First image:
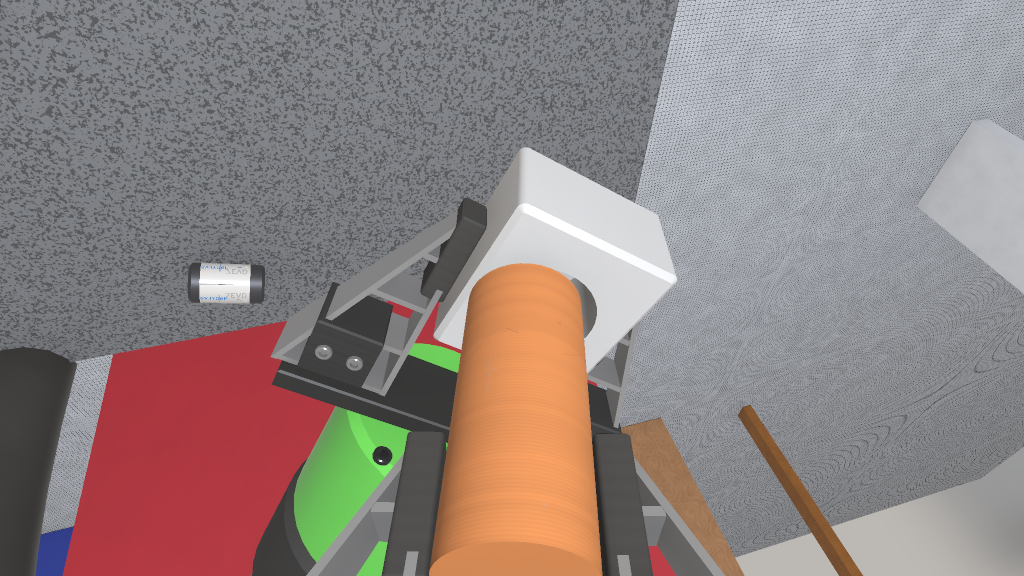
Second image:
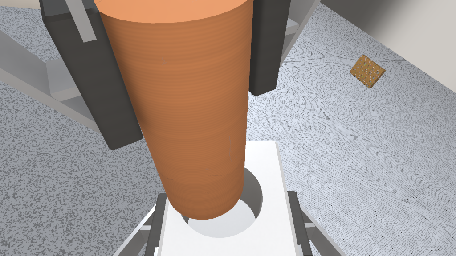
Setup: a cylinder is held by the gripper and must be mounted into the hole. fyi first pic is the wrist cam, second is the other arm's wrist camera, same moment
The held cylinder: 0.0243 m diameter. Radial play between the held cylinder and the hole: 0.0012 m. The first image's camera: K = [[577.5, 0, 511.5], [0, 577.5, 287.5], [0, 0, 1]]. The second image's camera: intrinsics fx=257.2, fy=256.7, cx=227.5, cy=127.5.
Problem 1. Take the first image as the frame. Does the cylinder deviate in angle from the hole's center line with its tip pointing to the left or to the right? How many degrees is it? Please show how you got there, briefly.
Tip at [524, 307]
50 mm back along its center line: [517, 535]
If it were straight, that would be at [521, 535]
The difference has a component of 4.4 px to the left
At about 6.74 px/mm, that's 4.4 / 6.74 = 0.7 mm
Its tail end leans asin(0.7 / 50) = 1° that way, so its tip points to the right
Answer: 1° right
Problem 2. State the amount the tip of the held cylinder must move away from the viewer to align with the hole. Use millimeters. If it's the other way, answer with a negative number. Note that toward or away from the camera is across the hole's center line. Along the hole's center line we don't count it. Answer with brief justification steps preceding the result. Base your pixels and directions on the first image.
The first image: tip at [524, 307], hole at [537, 314]
The second image: tip at [205, 182], hole at [220, 195]
Let g be the gap along the axis, d the offset away from the first image's camera, and s the offset to the right in the first image
s ≈ -2.7 mm
In the first image it looks -1.5 mm out along the axis: 0.68 g + 0.73 d + 0.01 s = -1.5
In the second image it looks 4.2 mm out along the axis: 0.48 g - 0.78 d + 0.39 s = 4.2
Solving: g = 3.0 mm, d = -4.9 mm
Answer: +4.9
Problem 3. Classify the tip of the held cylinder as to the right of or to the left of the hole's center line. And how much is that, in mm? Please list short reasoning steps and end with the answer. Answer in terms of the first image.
Tip at [524, 307], hole at [537, 314]
Gap along the axis ≈ 3.0 mm
Pushed straight in, it lands at [524, 298]
Its miss has a component of 12.4 px to the left
Scale that way ≈ 4.53 px/mm
Offset = 12.4 / 4.53 = 2.7 mm
Answer: 2.7 mm left
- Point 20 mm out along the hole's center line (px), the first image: [537, 384]
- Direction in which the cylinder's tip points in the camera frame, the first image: [0.04, -0.65, 0.76]
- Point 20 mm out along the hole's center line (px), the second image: [218, 156]
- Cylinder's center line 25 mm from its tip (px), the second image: [196, 128]
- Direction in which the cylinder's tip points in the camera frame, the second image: [0.02, 0.68, 0.73]
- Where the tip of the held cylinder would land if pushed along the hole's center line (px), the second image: [205, 187]
